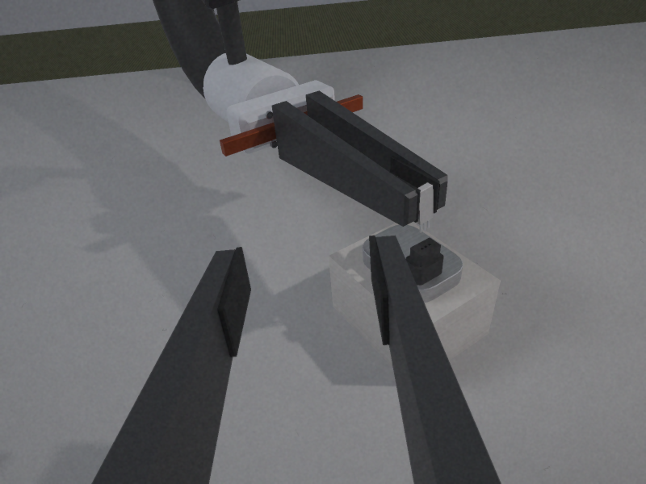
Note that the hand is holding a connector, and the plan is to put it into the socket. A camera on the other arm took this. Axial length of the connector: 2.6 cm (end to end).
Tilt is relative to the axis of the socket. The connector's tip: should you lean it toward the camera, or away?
toward
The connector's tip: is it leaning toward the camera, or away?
away
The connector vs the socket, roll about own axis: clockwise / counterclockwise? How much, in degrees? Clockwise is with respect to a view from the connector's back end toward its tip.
Hard to tell from this view: probably between 25 degrees clockwise and 7 degrees counterclockwise. I'd look again from closer, or from another side.
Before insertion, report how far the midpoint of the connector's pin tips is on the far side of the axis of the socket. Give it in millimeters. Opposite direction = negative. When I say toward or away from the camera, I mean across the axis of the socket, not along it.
4.5
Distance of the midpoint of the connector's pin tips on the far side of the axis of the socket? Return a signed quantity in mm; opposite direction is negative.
4.5
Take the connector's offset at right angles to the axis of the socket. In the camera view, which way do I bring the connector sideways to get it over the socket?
To the right
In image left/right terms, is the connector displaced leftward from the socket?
Yes
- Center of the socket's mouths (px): (425, 246)
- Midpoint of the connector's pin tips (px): (424, 230)
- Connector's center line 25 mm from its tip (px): (423, 188)
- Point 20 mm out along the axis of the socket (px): (428, 213)
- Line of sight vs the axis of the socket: 51 degrees
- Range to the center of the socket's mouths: 23.3 cm
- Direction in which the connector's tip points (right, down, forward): [0.16, 0.75, 0.64]
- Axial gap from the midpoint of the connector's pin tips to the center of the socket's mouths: 6.8 mm
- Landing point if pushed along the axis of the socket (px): (423, 240)
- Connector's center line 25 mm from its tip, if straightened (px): (428, 187)
